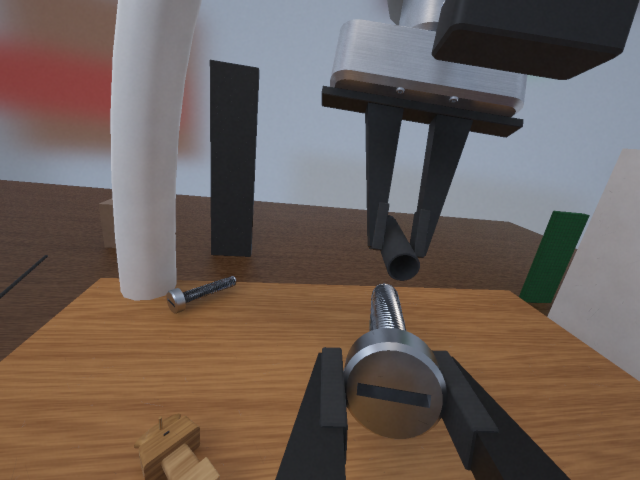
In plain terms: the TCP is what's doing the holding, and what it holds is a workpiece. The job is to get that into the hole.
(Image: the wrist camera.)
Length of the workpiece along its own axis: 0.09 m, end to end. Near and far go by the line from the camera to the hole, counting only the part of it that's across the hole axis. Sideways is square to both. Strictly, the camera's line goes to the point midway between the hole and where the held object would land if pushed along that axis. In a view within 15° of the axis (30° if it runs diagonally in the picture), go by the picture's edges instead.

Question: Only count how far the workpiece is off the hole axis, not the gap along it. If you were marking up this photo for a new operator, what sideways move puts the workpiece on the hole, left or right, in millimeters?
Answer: Right, 16 mm
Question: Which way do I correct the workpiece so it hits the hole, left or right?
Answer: right
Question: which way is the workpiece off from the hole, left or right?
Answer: left
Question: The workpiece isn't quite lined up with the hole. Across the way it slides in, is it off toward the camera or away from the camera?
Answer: away
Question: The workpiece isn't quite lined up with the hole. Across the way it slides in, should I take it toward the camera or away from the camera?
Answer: toward
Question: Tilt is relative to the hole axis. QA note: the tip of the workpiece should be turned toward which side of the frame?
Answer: Left
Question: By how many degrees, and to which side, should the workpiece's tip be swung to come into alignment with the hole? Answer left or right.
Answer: 2 degrees, left
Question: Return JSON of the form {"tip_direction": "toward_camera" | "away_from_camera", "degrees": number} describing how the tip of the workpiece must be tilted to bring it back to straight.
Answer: {"tip_direction": "toward_camera", "degrees": 21}
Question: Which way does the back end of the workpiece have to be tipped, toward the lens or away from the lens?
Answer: Away from the lens
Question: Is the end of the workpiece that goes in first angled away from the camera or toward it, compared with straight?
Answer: away
